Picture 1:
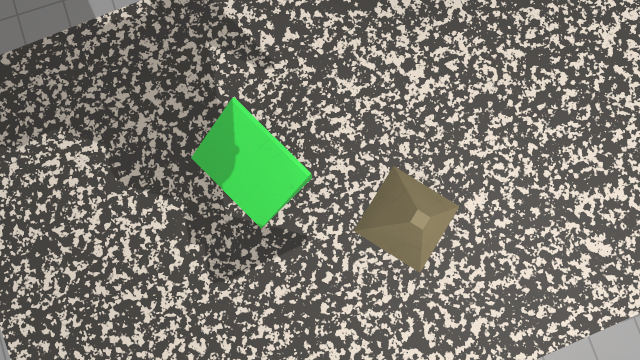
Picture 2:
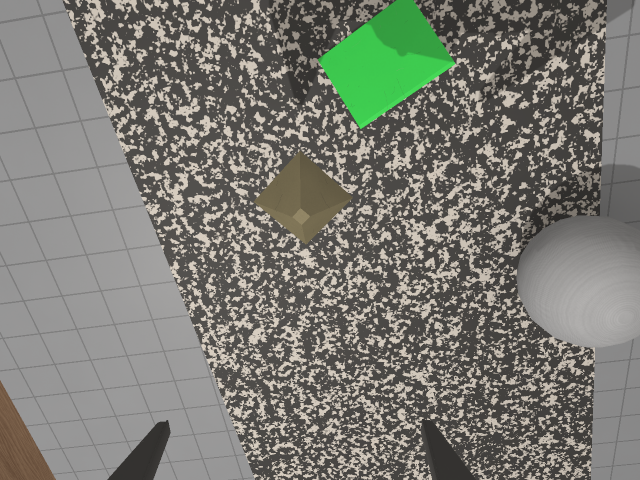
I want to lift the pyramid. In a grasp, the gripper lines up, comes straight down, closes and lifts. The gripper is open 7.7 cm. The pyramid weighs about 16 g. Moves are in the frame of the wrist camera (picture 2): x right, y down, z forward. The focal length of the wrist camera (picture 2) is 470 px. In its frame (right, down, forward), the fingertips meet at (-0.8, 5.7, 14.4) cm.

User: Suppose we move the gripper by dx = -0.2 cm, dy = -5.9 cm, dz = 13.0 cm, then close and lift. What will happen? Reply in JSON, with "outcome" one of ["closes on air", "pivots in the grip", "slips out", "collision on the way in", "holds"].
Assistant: {"outcome": "slips out"}

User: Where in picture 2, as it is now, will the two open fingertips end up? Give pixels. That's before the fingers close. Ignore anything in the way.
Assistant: (236, 236) and (368, 235)
